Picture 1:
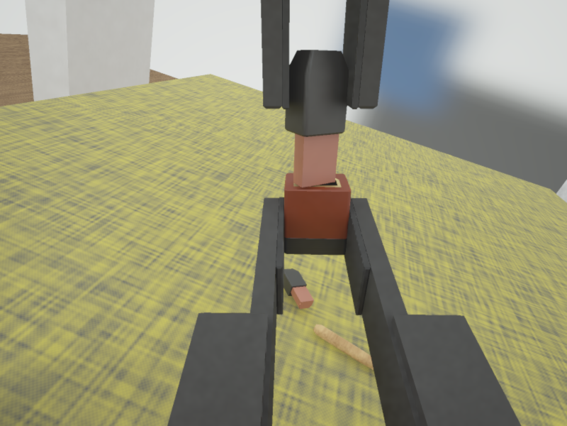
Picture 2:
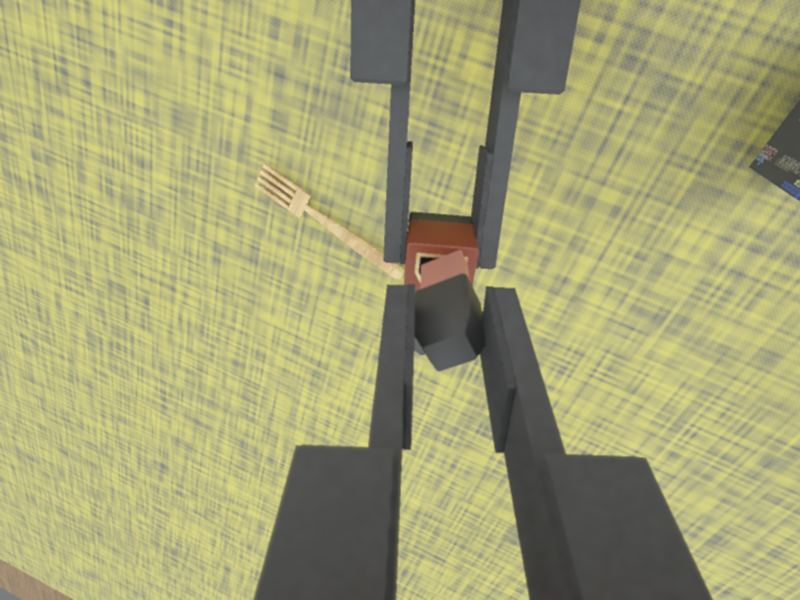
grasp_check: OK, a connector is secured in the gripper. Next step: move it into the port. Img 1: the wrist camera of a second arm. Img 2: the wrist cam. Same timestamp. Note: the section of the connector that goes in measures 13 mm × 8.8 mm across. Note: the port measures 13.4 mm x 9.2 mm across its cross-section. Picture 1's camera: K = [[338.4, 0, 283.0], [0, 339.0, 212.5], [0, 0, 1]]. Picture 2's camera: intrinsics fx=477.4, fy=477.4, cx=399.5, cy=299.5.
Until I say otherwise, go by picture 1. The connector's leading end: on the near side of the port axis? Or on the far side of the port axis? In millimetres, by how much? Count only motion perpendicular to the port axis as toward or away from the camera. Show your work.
Picture 1: tip at (311, 181), port at (316, 180)
Picture 2: tip at (446, 268), port at (440, 271)
Let g be the gap along the axis, d the offset away from picture 1's camera, and s the offset to the right in picture 1
s ≈ -1.7 mm
In picture 1 it looks -0.2 mm out along the axis: 0.94 g + 0.33 d = -0.2
In picture 2 it looks -0.6 mm out along the axis: 0.5 g + 0.84 d - 0.2 s = -0.6
Solving: g = 0.2 mm, d = -1.3 mm
Answer: Near side, 1.3 mm
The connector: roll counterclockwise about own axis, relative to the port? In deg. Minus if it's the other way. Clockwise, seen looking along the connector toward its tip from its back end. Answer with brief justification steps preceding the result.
Across its tip, its midline runs from (294, 184) to (327, 178)
Matched to the port, that would run from (292, 180) to (330, 181)
So it's rolled about 31° counterclockwise
Answer: 31
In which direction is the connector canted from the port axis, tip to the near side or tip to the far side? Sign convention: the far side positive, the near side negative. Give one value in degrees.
-1
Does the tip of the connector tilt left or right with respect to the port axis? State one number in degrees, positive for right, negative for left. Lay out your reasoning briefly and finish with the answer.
Tip at (311, 181)
30 mm back along its center line: (316, 86)
If it were straight, that would be at (315, 86)
The difference has a component of 1.8 px right
At about 3.36 px/mm, that's 1.8 / 3.36 = 0.5 mm
Its back end leans asin(0.5 / 30) = 1° that way, so its tip points left
Answer: -1
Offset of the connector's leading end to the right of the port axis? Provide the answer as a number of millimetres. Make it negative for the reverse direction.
-1.7
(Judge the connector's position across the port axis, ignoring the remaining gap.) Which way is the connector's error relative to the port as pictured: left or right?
Left
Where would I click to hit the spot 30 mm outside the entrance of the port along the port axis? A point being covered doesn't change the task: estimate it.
(320, 86)
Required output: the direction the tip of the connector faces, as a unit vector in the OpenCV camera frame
[-0.02, 0.91, 0.41]
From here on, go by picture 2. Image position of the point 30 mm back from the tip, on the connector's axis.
(449, 328)
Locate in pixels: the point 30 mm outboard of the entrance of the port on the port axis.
(444, 330)
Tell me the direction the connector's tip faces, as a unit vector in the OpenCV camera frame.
[0.06, -0.56, 0.83]
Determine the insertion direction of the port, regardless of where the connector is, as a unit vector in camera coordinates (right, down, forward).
[0.04, -0.55, 0.83]
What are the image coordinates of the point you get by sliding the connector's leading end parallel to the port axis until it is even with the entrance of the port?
(446, 268)
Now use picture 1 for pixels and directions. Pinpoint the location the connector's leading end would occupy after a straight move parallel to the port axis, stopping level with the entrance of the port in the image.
(311, 182)
